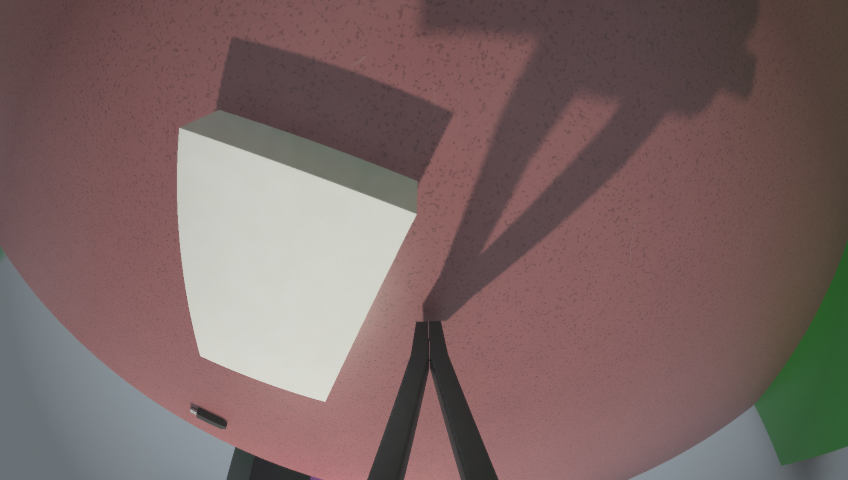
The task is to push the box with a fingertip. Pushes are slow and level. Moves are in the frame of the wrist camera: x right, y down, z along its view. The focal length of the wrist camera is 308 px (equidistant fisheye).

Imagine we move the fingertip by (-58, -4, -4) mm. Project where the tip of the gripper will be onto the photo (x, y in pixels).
(302, 318)

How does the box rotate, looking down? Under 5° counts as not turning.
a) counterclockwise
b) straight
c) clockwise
c
